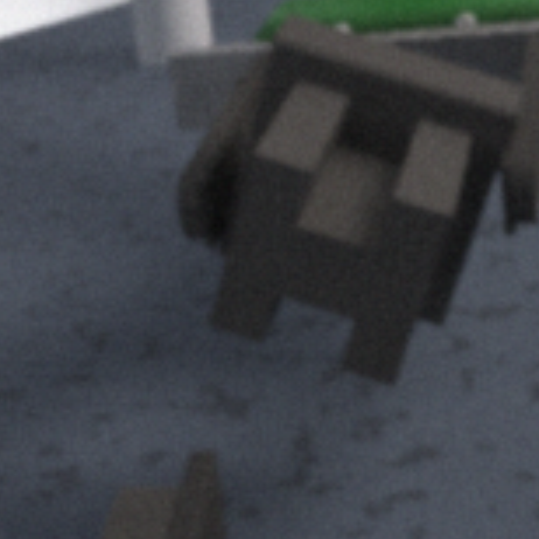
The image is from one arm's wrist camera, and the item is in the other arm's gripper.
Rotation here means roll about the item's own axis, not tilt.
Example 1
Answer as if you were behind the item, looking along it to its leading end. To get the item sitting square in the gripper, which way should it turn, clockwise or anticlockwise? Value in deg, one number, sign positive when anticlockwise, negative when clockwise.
-22
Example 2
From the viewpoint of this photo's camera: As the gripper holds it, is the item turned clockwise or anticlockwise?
clockwise
